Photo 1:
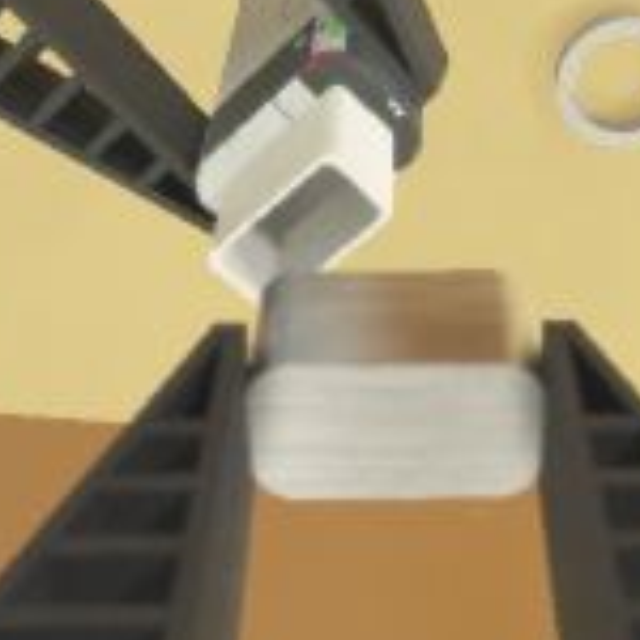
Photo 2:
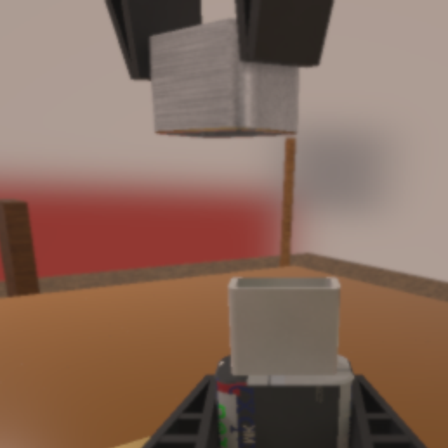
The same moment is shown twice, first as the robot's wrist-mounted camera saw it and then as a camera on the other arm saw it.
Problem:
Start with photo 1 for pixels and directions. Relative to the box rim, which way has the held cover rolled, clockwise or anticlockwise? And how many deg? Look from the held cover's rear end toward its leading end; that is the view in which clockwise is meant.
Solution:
Clockwise, 43°
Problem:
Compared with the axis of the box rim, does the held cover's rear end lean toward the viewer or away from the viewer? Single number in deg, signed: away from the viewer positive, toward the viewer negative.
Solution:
2
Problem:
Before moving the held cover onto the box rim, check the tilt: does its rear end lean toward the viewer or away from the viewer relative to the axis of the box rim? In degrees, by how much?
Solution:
Away, 2°
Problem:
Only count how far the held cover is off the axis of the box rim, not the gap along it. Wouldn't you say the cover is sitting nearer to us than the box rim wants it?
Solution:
Yes
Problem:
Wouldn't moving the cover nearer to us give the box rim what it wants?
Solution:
No
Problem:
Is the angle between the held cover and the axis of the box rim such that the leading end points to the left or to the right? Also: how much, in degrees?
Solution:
0°
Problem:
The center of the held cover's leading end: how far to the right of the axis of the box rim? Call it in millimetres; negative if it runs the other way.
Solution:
10
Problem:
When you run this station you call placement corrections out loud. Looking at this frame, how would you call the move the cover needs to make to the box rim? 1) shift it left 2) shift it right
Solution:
1
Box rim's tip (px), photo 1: (299, 235)
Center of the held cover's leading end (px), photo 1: (395, 335)
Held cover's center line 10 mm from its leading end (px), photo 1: (395, 402)
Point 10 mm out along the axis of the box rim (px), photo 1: (294, 284)
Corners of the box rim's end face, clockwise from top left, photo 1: (202, 260), (332, 147), (398, 210), (269, 316)
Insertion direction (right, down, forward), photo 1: [-0.01, -0.62, 0.78]
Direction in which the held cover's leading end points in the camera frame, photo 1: [-0.02, -0.65, 0.76]
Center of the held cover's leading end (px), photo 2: (224, 134)
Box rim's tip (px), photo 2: (284, 282)
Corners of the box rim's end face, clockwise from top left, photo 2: (232, 277), (336, 277), (341, 288), (227, 288)
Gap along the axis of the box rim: 25 mm
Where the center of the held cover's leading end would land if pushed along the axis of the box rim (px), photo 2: (230, 277)
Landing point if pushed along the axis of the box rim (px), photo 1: (396, 204)
